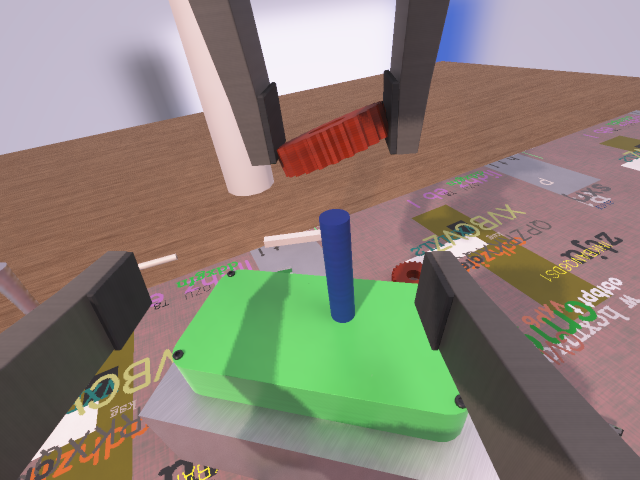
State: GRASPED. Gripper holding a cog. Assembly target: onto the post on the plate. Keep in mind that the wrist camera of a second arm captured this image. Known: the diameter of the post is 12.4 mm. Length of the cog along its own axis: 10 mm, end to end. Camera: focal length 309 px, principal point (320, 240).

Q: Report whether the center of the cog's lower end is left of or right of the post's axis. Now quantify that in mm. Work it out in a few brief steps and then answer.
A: Leading end at (337, 152), post at (334, 216)
Gap along the axis ≈ 26.3 mm
Pushed straight on, it lands at (341, 216)
Its miss has a component of 7.7 px right
Scale that way ≈ 2.51 px/mm
Offset = 7.7 / 2.51 = 3.1 mm
=> right, 3.1 mm
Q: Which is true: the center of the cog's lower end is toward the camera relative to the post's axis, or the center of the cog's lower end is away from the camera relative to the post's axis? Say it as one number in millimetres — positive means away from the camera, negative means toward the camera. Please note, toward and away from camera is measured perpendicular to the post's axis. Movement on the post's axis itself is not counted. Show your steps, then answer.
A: Leading end at (337, 152), post at (334, 216)
Gap along the axis ≈ 26.3 mm
Pushed straight on, it lands at (341, 216)
Its miss has a component of 0.2 px toward the camera
Scale that way ≈ 1.34 px/mm
Offset = 0.2 / 1.34 = 0.1 mm
=> -0.1
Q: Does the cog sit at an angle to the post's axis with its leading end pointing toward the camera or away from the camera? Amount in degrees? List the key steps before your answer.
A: If it were straight, the cog would be seen about 69° from end-on
It's seen about 82° from end-on
Its back end leans 82 - 69 = 13° away from the camera, so its leading end points toward the camera
=> toward, 13°
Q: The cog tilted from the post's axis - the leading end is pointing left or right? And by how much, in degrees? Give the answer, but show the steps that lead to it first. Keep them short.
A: Leading end at (337, 152)
10 mm back along its center line: (326, 124)
If it were straight, that would be at (335, 123)
The difference has a component of 9.0 px left
At about 3.01 px/mm, that's 9.0 / 3.01 = 3.0 mm
Its back end leans asin(3.0 / 10) = 17° that way, so its leading end points right
=> right, 17°
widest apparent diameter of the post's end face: 31 px
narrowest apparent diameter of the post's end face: 17 px
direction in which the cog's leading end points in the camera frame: [0.39, 0.85, 0.36]
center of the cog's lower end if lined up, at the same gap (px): (328, 153)
